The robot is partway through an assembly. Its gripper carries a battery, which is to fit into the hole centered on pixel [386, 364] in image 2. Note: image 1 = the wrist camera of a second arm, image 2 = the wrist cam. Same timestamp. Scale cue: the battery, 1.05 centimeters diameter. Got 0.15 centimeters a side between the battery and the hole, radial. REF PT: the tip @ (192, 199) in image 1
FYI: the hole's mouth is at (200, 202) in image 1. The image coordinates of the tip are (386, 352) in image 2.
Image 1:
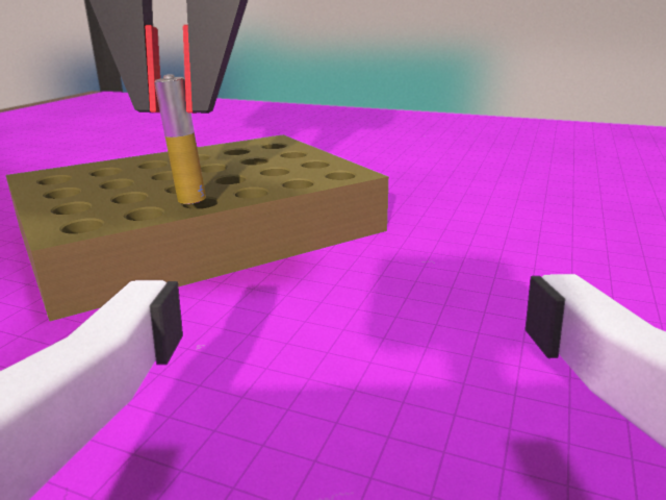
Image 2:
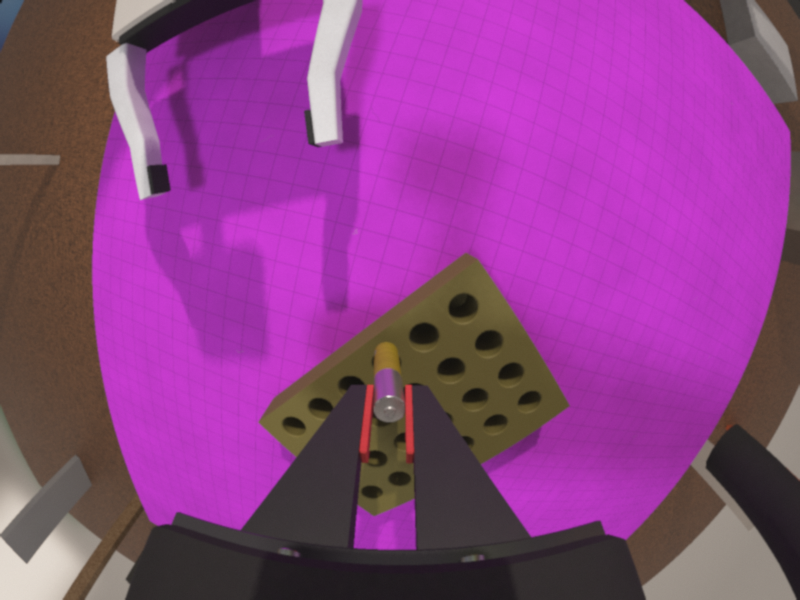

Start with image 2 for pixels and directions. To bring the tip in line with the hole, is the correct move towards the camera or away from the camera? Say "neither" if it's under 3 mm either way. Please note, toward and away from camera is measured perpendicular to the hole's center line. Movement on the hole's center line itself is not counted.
away
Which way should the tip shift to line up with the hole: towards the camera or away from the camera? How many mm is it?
7.8 mm away
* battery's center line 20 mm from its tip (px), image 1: (182, 147)
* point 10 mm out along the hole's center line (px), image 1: (197, 177)
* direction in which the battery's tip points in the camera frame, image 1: [0.08, 0.91, 0.41]
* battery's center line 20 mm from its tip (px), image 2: (387, 374)
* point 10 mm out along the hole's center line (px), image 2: (385, 374)
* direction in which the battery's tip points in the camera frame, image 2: [-0.07, -0.28, 0.96]
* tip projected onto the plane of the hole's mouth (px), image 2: (386, 349)
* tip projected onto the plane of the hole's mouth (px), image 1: (193, 209)
